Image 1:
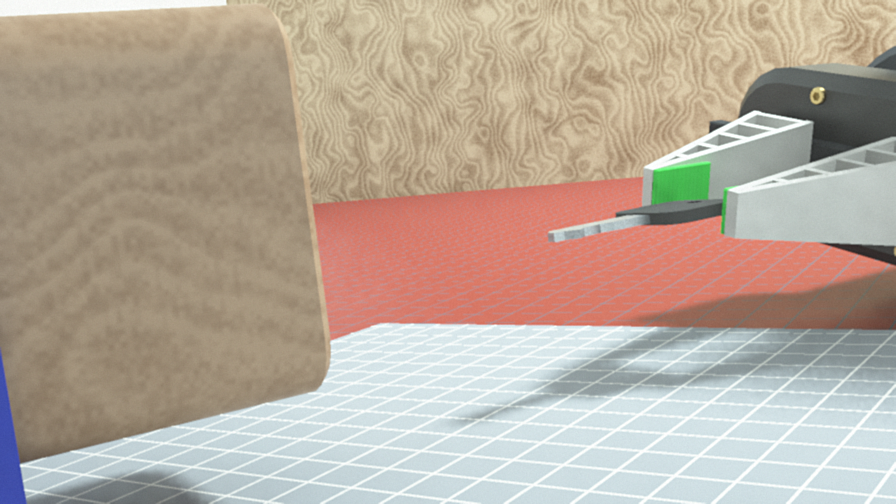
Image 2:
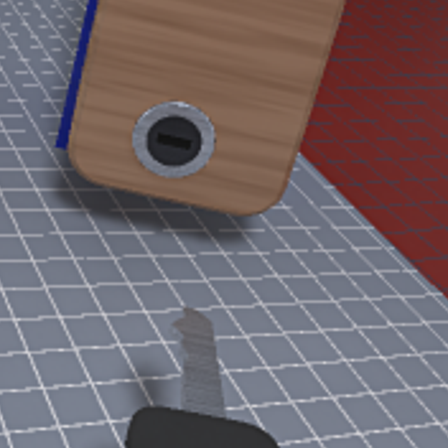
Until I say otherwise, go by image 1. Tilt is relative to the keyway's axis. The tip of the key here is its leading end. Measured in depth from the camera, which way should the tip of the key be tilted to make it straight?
Away from the camera
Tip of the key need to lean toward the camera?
No
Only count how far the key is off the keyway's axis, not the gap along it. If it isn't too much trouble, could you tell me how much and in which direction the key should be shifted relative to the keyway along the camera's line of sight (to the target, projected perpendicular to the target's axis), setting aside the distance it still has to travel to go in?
2.4 mm toward the camera
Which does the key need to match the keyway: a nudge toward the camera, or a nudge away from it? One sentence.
It needs a nudge toward the camera.
